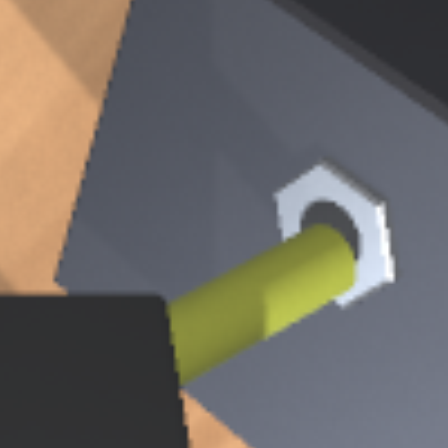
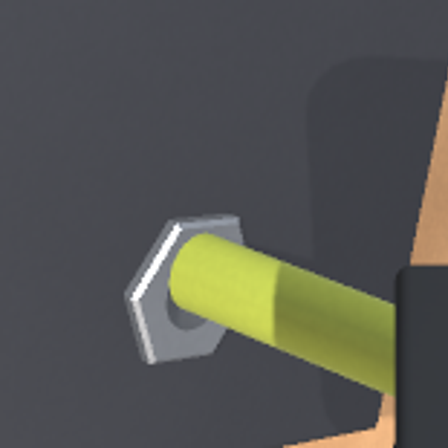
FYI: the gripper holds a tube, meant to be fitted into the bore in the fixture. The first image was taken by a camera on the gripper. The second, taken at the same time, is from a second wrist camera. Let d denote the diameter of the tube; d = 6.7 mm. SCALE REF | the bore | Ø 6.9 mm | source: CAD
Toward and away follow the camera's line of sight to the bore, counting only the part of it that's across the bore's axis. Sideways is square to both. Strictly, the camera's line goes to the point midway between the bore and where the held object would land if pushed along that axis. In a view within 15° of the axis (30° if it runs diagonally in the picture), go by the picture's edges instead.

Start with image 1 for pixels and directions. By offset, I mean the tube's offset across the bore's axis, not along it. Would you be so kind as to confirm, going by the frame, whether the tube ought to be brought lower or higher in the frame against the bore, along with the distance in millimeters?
Higher, 2 mm

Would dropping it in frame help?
No

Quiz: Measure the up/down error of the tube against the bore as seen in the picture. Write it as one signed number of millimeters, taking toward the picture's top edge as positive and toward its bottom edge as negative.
-2 mm

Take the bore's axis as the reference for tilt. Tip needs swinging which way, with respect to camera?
Away from the camera.

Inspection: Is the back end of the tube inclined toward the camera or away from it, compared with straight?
The back end is inclined 4° away from the camera.

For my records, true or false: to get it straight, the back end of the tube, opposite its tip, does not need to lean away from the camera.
True

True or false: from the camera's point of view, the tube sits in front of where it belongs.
False
